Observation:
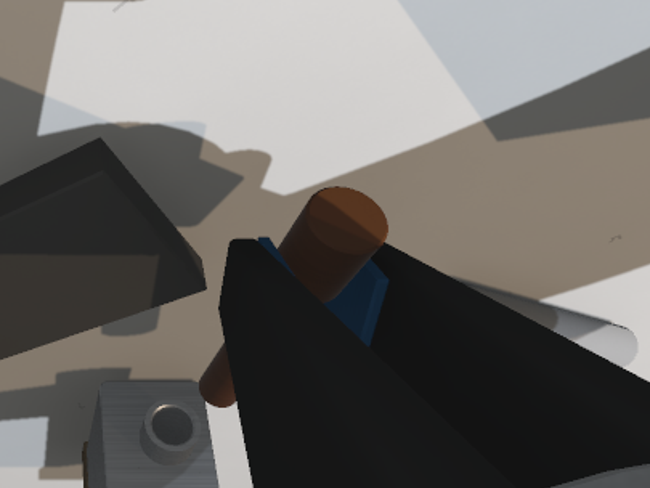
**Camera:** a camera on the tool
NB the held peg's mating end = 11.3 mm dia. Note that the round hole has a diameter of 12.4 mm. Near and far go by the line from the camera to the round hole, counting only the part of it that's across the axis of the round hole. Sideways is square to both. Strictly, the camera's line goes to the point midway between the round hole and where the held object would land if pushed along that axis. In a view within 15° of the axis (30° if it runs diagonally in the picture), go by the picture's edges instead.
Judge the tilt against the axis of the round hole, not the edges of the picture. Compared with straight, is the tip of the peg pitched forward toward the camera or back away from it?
The tip is pitched back away from the camera.
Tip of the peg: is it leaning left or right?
Left.
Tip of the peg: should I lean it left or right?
Right.
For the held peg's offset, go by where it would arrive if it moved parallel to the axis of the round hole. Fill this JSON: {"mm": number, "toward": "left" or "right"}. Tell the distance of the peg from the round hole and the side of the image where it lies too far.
{"mm": 7.2, "toward": "right"}
